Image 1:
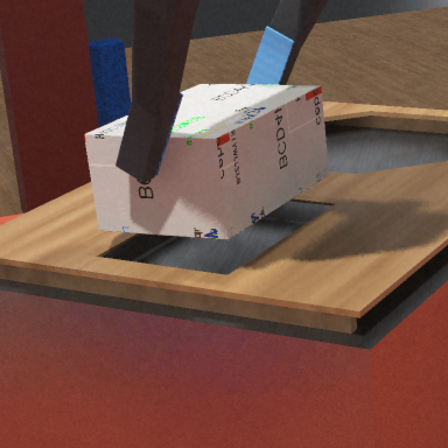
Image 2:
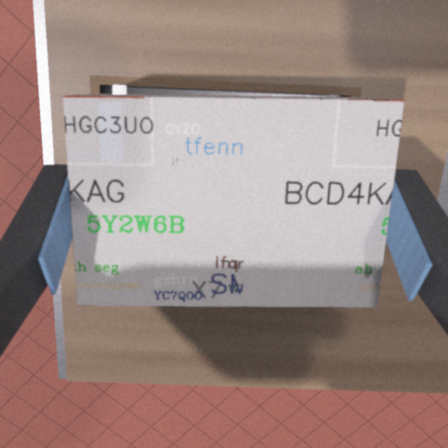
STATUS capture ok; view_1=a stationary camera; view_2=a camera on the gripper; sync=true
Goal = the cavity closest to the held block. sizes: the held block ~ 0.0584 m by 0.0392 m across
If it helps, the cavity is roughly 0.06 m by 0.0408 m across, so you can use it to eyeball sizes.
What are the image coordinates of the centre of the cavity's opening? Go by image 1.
(220, 226)
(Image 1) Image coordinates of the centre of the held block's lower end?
(218, 202)
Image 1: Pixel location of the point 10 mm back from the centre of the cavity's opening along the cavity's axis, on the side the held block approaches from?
(217, 191)
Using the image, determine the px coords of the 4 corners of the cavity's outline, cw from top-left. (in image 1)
(95, 253), (214, 187), (335, 200), (227, 272)
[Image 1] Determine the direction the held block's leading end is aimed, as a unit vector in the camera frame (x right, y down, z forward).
[0.09, 0.92, 0.37]
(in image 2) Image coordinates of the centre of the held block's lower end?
(223, 181)
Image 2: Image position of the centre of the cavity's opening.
(221, 174)
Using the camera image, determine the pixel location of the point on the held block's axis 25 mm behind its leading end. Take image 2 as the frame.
(230, 207)
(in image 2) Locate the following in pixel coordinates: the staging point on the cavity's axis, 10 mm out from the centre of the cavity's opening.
(222, 184)
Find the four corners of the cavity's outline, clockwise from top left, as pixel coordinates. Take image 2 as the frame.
(98, 84), (352, 95), (329, 254), (102, 246)
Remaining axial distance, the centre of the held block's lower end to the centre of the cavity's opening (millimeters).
7 mm
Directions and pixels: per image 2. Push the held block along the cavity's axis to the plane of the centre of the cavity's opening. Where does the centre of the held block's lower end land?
(221, 175)
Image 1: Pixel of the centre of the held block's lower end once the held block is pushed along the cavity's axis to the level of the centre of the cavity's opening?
(221, 225)
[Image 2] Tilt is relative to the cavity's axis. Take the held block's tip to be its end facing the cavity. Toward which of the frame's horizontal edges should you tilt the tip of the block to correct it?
Toward the top edge
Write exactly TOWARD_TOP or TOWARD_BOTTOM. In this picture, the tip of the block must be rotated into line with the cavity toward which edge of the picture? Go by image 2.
TOWARD_TOP
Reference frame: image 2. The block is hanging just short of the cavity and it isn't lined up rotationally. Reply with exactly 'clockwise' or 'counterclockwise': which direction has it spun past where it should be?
counterclockwise
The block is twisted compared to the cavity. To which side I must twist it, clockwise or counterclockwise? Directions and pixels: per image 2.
Clockwise
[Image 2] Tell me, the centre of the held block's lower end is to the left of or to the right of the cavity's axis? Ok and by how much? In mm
0 mm
